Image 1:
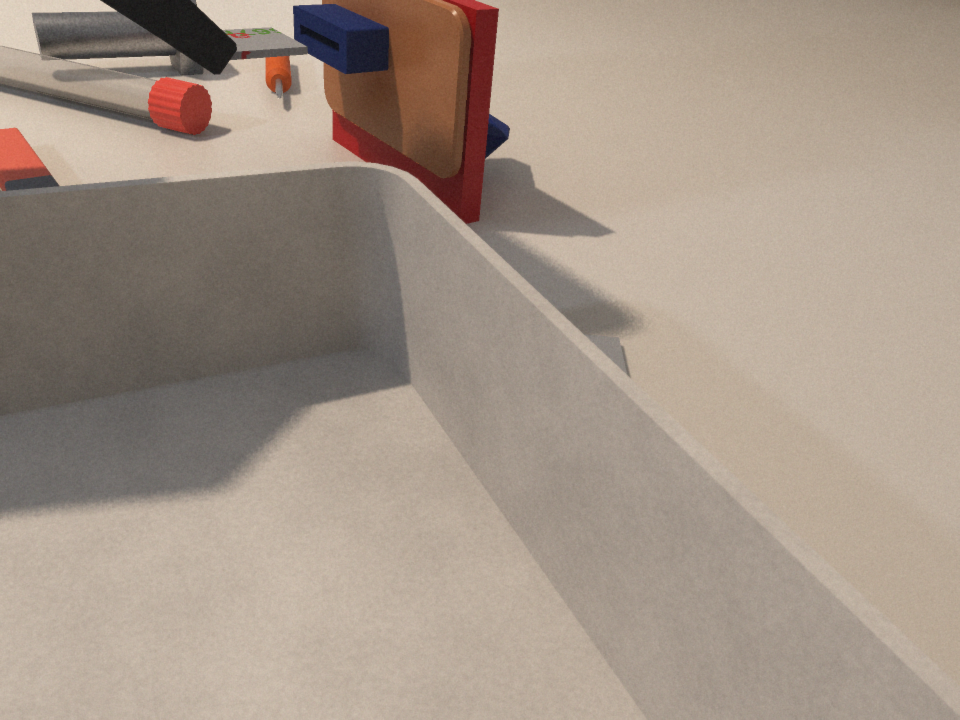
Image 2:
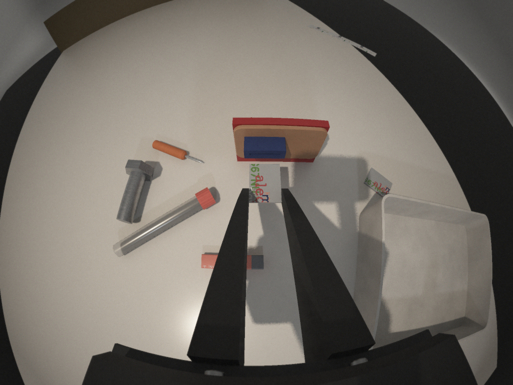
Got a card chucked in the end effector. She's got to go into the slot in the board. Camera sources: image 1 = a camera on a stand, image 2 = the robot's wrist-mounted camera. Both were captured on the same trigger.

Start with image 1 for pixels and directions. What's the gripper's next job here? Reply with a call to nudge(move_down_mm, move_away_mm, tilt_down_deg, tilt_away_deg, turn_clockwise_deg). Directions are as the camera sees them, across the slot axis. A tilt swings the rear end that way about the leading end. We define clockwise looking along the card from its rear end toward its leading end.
nudge(0.1, -0.4, 0, 0, 0)

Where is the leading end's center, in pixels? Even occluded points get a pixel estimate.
[289, 40]

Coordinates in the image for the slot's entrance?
[318, 38]

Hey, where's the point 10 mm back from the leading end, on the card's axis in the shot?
[256, 42]

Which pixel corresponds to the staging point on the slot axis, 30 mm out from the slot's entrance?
[220, 45]

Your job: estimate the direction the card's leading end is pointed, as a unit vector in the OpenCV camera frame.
[0.80, -0.27, 0.53]

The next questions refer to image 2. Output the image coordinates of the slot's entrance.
[264, 154]

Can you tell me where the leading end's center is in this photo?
[264, 164]

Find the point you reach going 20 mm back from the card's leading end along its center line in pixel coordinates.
[265, 187]

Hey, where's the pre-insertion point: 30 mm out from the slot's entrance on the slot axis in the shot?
[265, 188]

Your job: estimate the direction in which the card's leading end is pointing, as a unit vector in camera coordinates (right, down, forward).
[0.00, -0.93, 0.37]

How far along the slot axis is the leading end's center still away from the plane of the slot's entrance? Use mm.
9.2 mm

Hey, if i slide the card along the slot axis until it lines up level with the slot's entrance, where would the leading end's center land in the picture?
[264, 154]

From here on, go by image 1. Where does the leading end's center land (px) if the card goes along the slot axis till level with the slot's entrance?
[318, 38]
